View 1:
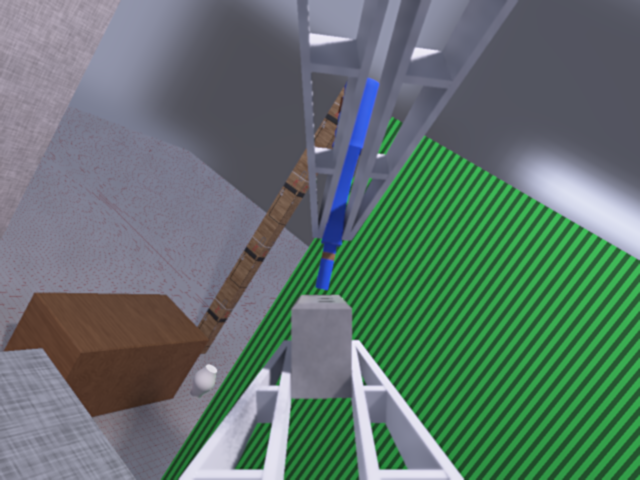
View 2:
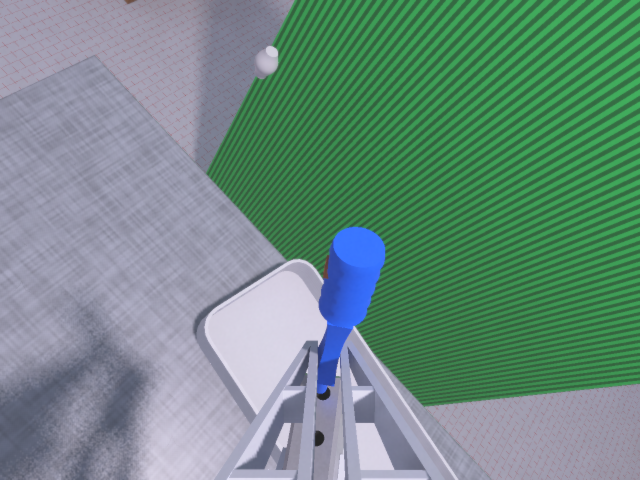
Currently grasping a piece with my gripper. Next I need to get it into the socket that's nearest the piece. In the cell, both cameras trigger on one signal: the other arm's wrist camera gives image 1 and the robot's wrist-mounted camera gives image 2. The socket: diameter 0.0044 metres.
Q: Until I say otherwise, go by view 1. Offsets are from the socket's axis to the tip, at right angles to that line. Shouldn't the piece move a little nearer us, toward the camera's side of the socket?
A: Yes

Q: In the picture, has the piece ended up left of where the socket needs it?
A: Yes

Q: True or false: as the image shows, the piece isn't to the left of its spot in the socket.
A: False

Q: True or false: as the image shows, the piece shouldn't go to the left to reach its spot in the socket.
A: True

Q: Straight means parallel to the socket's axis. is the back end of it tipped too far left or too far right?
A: right

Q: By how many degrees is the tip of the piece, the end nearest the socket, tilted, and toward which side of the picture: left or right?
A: 12° to the left
